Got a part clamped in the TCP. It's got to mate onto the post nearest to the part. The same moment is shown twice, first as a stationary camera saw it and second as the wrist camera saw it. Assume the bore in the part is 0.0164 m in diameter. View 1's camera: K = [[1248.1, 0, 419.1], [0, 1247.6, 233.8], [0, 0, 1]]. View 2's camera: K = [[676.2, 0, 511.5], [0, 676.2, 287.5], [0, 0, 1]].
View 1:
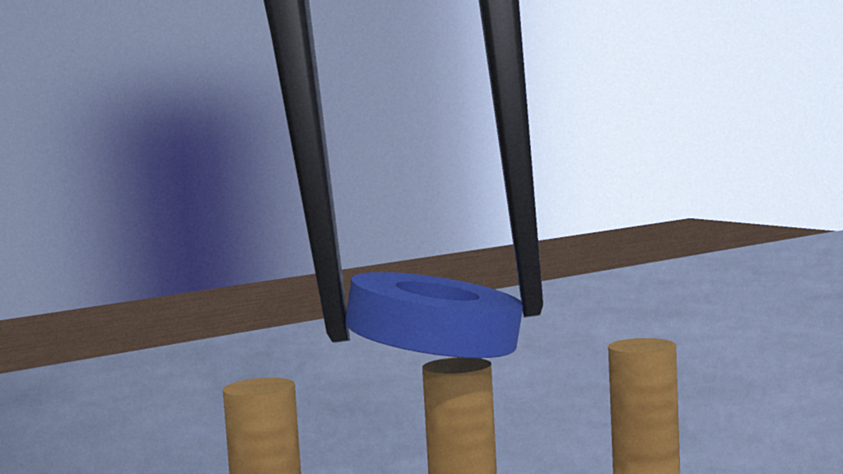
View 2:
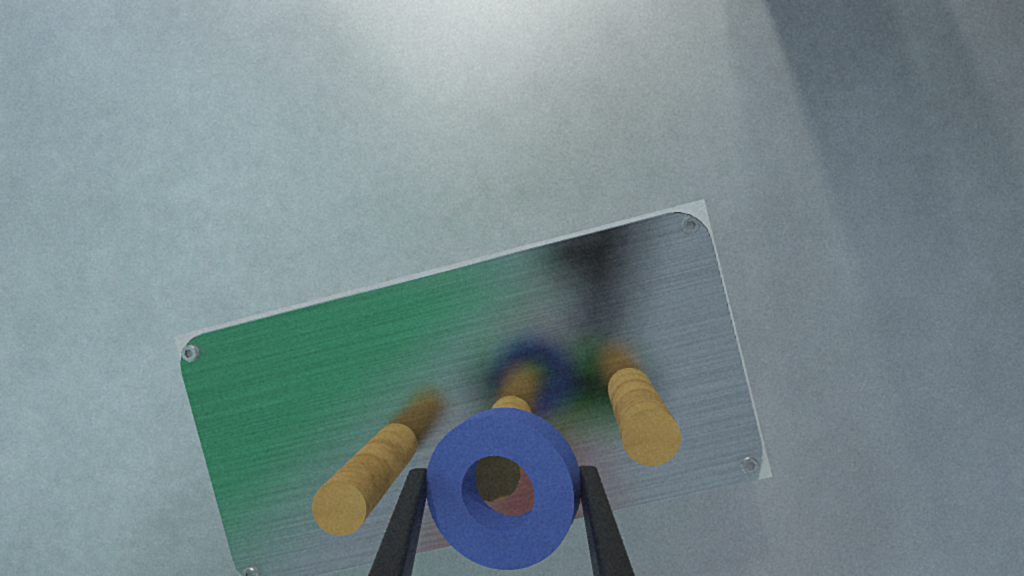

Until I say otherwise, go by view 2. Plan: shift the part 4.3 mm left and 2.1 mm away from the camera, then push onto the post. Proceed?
Not yet. Swing the part's back end 11.2° right and 3.6° toward the camera, pivoting on its leading end. Then make that move, and push it straight on.
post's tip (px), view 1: [456, 365]
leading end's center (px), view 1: [430, 335]
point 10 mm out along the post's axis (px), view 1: [454, 314]
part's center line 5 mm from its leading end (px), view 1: [434, 310]
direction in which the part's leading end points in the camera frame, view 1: [-0.15, 0.98, 0.13]
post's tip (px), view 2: [491, 473]
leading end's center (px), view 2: [509, 479]
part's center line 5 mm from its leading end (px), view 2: [502, 487]
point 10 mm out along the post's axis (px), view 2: [486, 488]
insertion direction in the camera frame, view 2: [0.08, -0.05, 1.00]
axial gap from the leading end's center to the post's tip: 6.3 mm
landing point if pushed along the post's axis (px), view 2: [511, 471]
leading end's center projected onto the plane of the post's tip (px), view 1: [432, 367]
